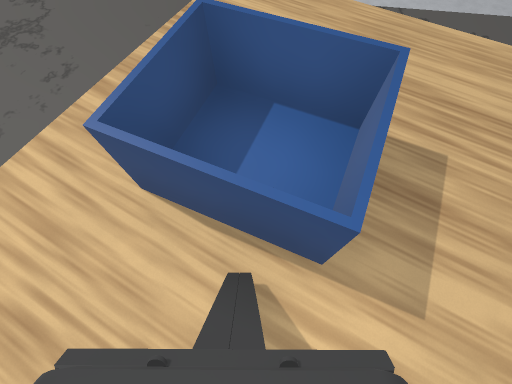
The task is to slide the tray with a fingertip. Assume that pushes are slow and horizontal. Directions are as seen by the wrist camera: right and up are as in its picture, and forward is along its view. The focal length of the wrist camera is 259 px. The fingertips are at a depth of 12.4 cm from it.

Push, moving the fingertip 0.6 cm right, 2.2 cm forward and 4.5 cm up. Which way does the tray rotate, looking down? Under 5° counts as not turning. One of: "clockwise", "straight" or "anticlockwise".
straight
